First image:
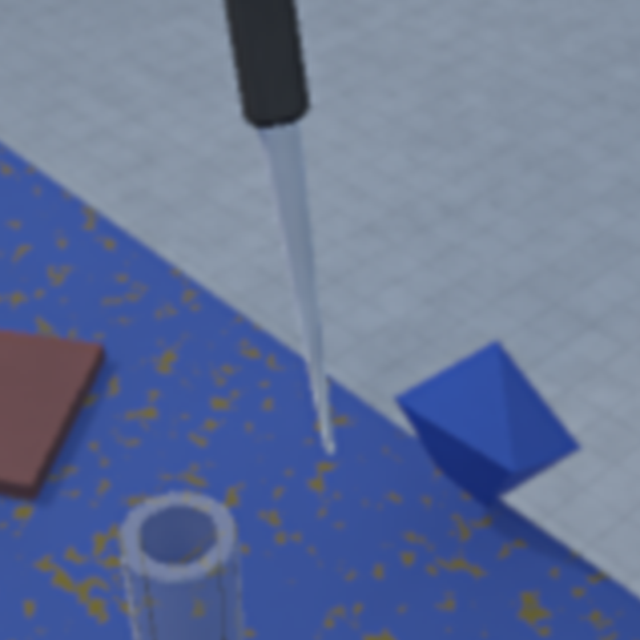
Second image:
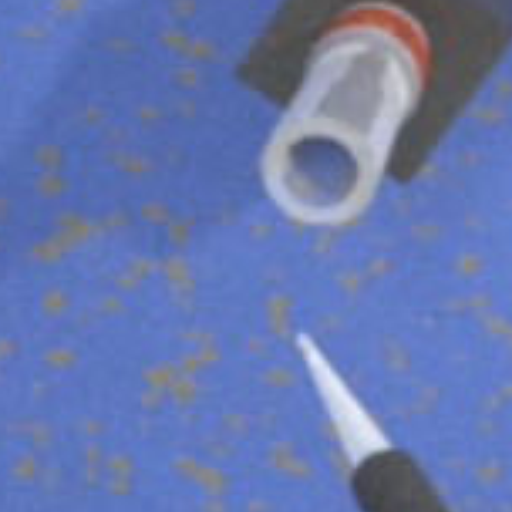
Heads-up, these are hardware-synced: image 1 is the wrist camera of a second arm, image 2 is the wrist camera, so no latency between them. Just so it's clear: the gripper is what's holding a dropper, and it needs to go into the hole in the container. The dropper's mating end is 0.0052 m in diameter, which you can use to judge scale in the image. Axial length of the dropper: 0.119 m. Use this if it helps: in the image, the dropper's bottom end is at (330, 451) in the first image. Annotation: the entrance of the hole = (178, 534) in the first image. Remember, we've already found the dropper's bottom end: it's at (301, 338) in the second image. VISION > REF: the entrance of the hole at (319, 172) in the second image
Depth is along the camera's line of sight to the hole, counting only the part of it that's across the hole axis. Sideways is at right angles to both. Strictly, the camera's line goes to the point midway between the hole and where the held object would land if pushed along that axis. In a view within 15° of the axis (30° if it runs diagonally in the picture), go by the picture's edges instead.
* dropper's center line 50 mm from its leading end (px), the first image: (269, 65)
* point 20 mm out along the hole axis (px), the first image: (166, 429)
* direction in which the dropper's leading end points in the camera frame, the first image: [0.17, 0.88, 0.44]
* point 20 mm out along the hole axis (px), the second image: (296, 219)
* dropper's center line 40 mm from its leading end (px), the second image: (375, 462)
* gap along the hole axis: 10.2 mm
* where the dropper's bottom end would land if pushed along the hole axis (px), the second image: (312, 309)
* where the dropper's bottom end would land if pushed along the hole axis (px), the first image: (329, 504)

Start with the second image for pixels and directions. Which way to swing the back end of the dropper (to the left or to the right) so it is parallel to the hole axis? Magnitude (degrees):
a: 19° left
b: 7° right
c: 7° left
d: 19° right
a

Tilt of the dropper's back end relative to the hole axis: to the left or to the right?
right

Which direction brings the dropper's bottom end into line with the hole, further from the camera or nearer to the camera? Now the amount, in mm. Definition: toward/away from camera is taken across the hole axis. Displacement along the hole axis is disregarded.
nearer, 20.3 mm

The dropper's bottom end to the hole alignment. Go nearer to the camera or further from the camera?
nearer

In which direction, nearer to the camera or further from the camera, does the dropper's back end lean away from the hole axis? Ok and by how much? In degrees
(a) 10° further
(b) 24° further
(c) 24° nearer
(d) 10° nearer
d

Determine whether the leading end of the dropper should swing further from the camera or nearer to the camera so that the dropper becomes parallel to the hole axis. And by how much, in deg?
nearer, 10°
